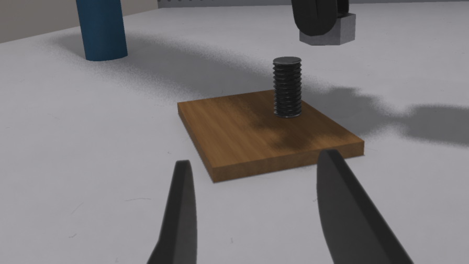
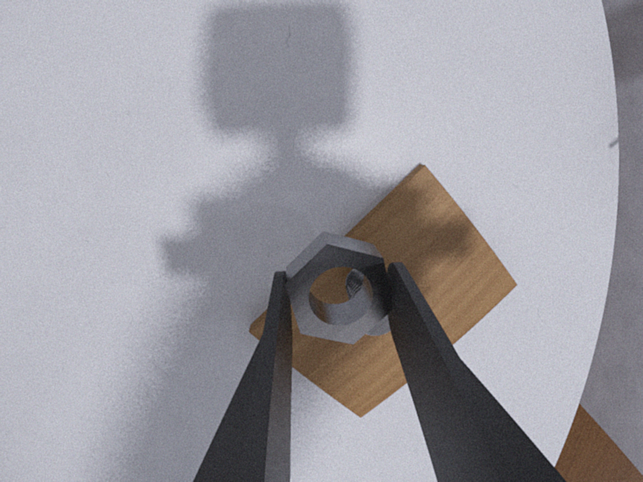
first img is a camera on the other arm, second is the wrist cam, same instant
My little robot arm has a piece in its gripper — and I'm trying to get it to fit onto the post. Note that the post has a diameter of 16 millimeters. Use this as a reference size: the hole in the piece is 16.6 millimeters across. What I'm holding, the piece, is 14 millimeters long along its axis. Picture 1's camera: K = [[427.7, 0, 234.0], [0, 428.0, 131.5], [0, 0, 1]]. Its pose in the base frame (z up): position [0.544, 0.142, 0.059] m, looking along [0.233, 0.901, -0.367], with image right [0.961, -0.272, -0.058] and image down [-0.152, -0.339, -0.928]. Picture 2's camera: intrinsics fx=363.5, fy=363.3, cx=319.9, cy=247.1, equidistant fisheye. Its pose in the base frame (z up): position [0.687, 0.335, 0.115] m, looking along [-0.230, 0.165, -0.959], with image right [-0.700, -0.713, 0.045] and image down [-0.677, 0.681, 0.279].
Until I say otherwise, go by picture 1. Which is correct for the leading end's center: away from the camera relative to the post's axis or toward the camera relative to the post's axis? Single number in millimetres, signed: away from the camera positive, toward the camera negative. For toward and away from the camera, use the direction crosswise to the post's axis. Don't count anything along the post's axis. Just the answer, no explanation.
+8.5

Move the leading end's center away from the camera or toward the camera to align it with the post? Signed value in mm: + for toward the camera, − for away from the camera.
+8.5

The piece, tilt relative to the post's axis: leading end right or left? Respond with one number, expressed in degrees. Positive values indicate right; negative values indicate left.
0

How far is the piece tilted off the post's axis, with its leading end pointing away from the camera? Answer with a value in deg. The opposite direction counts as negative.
+1

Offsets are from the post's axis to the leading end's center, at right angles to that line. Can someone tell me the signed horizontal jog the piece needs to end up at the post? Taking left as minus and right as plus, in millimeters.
-21.2 mm

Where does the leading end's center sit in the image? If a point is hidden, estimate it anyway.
(326, 40)

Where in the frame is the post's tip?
(287, 59)

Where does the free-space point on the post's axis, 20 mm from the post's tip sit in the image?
(286, 21)

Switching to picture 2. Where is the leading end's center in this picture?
(335, 278)

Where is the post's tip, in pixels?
(378, 316)

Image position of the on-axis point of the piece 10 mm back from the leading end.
(339, 291)

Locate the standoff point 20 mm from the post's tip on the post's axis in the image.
(391, 348)

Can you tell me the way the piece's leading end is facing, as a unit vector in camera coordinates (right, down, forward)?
[-0.06, -0.28, 0.96]

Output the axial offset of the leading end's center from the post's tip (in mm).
7.9 mm

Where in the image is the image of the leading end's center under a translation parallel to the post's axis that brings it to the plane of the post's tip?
(333, 269)

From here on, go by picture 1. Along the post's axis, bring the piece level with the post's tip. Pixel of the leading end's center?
(326, 55)

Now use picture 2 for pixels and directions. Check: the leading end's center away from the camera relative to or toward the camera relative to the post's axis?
Toward
